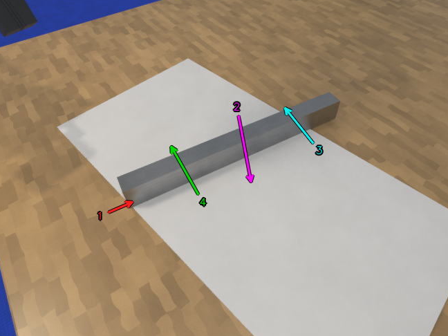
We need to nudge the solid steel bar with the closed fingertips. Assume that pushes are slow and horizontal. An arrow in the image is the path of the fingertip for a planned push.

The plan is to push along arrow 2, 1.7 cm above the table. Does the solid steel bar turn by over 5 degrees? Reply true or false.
true
